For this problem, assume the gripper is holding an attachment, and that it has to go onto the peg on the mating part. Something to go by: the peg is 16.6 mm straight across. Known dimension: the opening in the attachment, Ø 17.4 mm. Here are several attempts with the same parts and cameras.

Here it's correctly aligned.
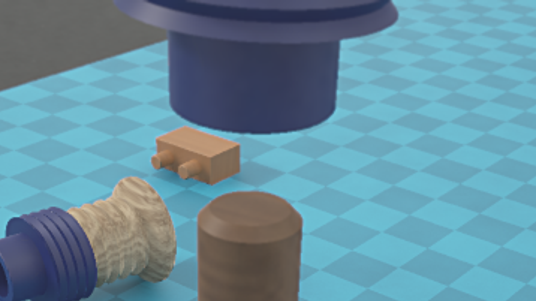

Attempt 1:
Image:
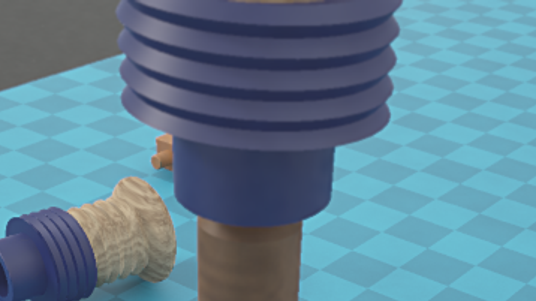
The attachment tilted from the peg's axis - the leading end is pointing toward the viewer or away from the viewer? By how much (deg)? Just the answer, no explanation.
0.0 degrees
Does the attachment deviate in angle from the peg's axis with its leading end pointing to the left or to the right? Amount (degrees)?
Left, 0.1 degrees
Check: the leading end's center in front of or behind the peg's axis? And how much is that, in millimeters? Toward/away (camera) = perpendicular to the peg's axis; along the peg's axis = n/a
0 mm
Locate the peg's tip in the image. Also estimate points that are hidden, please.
[250, 207]
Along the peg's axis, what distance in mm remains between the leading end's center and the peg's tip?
2 mm
